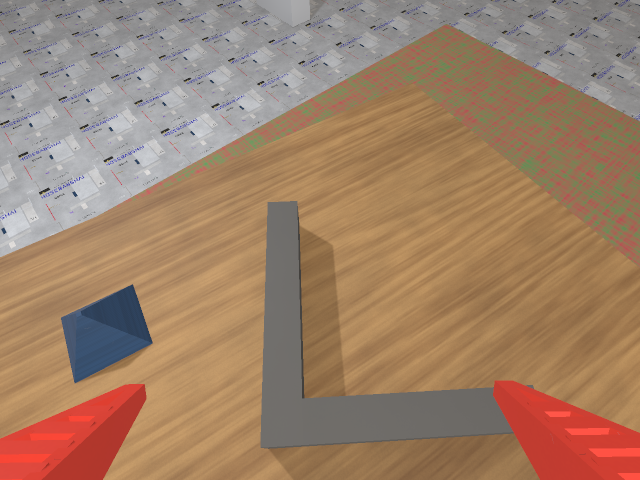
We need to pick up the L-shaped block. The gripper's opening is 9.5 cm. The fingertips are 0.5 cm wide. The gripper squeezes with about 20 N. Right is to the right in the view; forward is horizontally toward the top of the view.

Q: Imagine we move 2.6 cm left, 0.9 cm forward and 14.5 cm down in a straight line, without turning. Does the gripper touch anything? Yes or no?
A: Yes
